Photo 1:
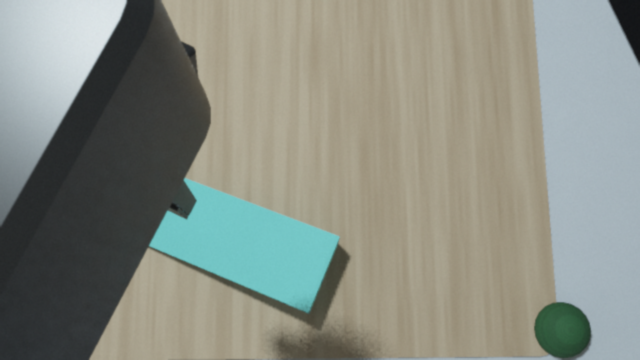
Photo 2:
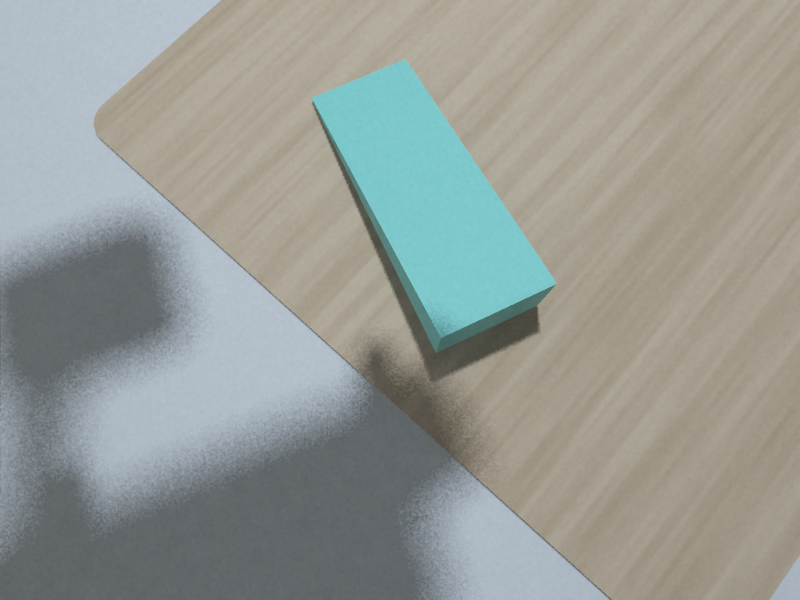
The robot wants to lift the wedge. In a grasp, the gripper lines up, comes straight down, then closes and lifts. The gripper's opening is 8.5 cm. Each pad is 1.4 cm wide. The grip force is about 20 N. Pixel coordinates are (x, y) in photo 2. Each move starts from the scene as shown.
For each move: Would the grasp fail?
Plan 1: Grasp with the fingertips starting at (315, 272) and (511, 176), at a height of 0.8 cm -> No.
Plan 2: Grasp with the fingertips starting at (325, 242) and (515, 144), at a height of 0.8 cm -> No.
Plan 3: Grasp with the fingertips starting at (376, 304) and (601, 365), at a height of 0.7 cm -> Yes.
